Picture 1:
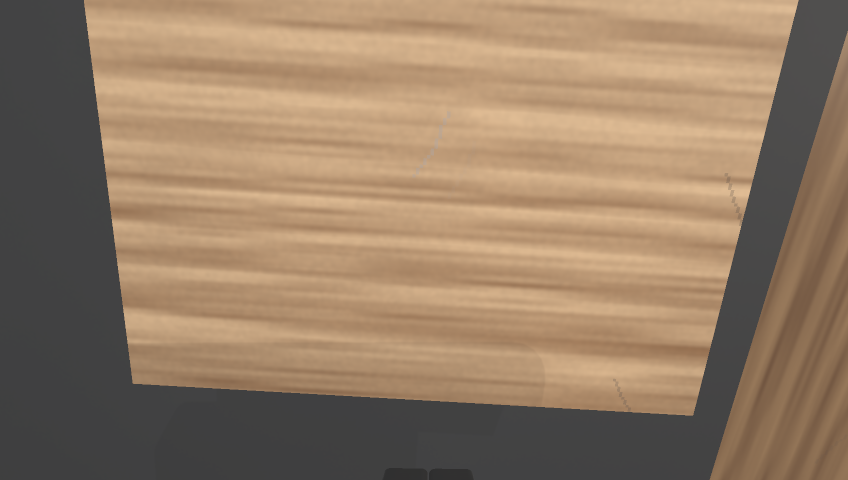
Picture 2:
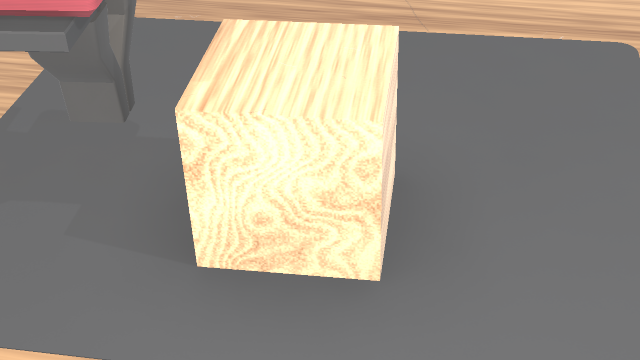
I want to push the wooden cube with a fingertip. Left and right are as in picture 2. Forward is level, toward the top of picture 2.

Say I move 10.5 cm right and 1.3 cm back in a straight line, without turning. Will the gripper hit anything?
Yes
